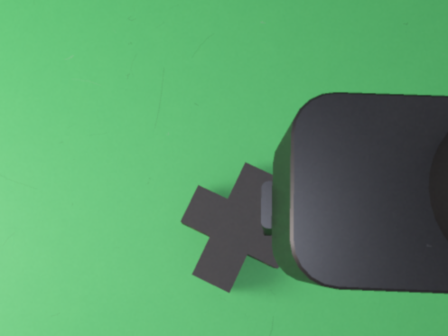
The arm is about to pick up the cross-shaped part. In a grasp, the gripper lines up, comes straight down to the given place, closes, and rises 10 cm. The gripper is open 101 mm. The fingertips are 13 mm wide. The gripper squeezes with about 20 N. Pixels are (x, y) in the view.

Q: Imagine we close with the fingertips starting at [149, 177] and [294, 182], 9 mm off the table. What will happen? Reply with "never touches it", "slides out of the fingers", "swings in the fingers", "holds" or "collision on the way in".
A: holds
